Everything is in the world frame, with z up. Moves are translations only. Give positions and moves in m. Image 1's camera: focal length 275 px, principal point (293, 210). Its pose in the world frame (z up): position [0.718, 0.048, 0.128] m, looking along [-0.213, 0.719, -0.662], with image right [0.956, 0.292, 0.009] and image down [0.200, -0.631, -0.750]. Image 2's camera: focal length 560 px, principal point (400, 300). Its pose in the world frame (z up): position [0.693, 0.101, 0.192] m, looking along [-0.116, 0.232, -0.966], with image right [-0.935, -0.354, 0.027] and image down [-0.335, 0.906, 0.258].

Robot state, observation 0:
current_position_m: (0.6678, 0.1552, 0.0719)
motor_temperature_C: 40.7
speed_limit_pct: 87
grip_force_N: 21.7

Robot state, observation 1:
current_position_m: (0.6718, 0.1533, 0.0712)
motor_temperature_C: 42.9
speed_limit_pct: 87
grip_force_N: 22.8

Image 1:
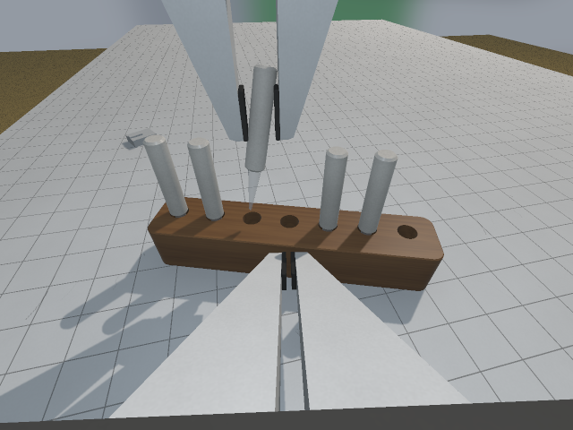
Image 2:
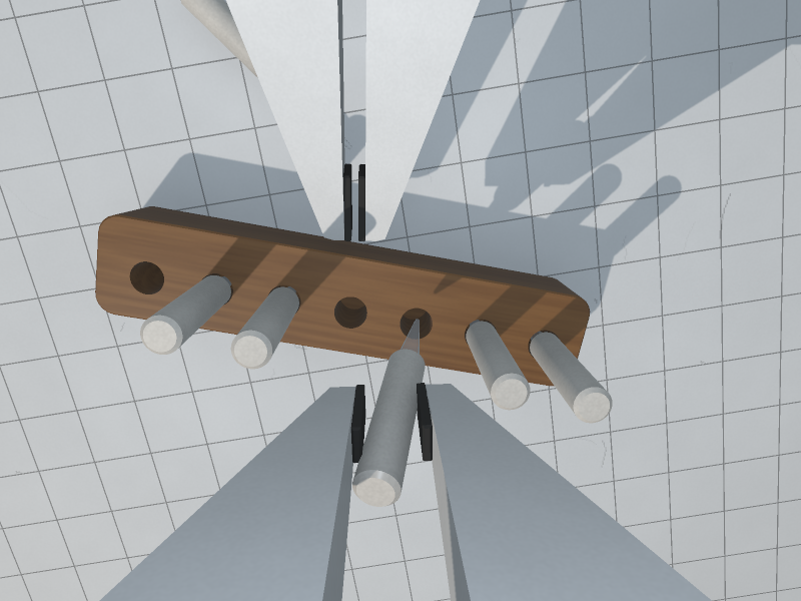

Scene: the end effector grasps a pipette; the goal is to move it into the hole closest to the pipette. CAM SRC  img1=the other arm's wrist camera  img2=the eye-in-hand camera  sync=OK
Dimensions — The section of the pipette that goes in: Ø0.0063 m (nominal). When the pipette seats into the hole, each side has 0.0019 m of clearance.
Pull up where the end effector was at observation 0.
(0.6678, 0.1552, 0.0719)
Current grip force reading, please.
22.8 N
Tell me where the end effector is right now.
(0.6718, 0.1533, 0.0712)
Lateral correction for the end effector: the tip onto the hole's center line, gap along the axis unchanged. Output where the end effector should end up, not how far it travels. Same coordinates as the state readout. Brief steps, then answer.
Now at (0.6718, 0.1533, 0.0712)
Move by (-0.0016, 0.0036, 0.0000)
x: 0.6718 - 0.0016 = 0.6702
y: 0.1533 + 0.0036 = 0.1569
z: 0.0712 + 0.0000 = 0.0712
=> (0.6702, 0.1569, 0.0712)
